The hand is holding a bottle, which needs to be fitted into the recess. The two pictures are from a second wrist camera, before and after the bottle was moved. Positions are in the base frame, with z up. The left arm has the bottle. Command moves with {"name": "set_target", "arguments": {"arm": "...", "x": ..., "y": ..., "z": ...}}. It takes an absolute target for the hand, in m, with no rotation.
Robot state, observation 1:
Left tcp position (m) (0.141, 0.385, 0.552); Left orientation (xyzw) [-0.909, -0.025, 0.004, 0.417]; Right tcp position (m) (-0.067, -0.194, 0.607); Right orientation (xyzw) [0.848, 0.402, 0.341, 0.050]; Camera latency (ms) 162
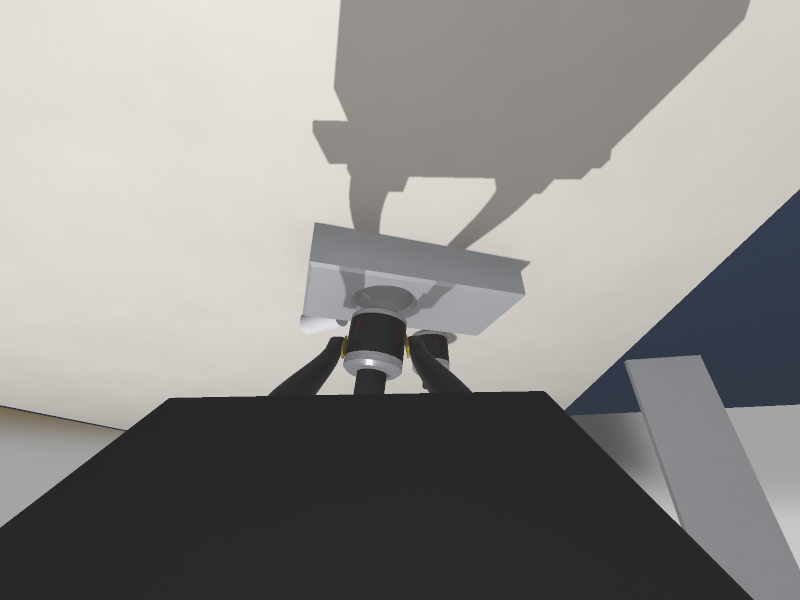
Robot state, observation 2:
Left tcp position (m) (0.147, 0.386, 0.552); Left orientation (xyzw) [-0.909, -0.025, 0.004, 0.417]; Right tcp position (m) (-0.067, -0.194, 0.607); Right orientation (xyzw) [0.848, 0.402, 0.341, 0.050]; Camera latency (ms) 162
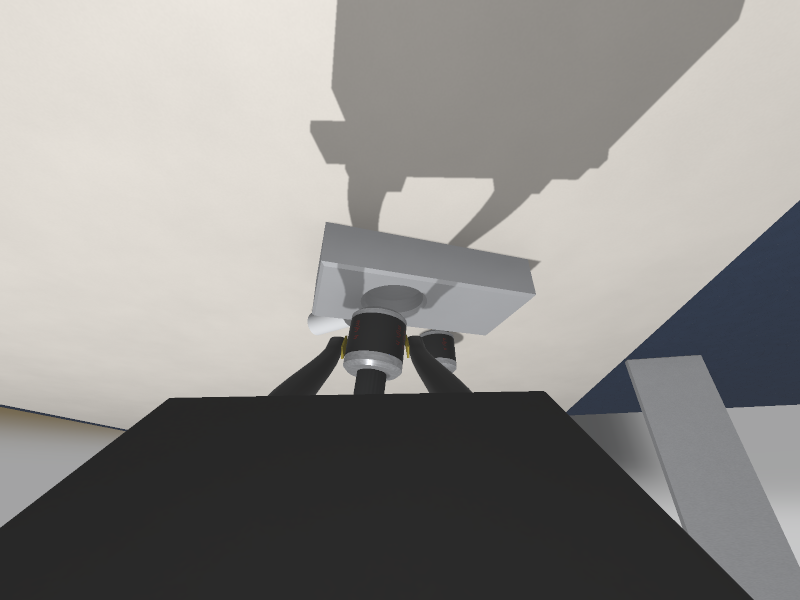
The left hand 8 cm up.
{"name": "set_target", "arguments": {"arm": "left", "x": 0.147, "y": 0.386, "z": 0.632}}

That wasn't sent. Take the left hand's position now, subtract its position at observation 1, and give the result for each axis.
(0.006, 0.001, 0.000)

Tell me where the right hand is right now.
(-0.067, -0.194, 0.607)
